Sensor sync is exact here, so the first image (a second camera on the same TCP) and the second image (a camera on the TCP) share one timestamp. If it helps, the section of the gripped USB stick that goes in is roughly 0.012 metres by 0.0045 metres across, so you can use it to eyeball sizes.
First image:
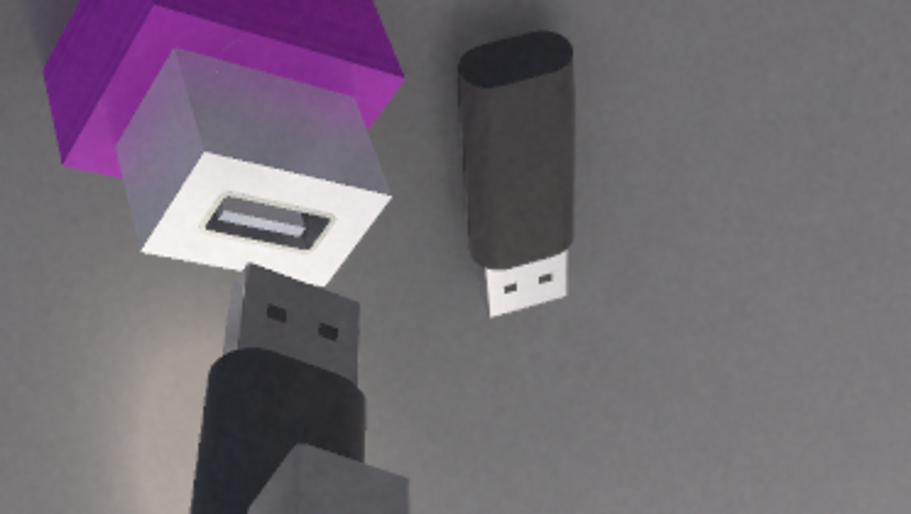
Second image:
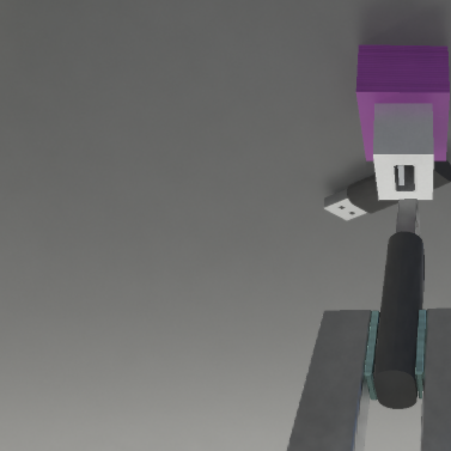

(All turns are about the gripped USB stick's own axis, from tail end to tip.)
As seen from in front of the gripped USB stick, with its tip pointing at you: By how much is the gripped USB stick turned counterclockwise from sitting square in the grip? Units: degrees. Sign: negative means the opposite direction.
0
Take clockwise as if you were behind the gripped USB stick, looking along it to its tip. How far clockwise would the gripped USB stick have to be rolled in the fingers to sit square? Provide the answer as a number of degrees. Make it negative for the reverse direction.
0
